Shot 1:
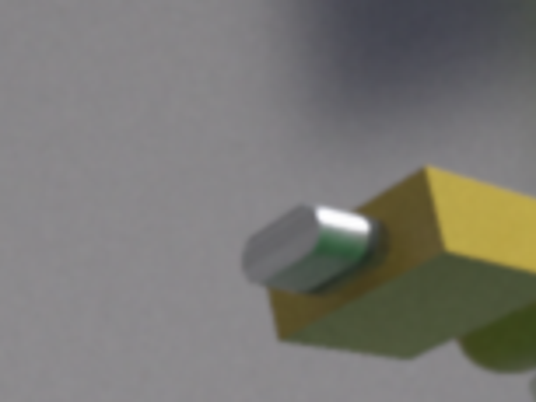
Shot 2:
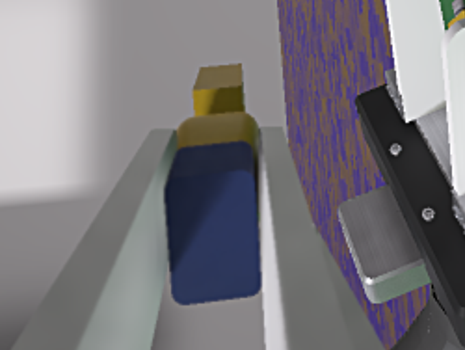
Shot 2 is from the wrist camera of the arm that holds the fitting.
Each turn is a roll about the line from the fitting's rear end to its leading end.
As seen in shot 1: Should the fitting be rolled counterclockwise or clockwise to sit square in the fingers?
counterclockwise
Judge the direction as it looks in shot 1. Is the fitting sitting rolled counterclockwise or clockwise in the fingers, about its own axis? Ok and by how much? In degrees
5° clockwise
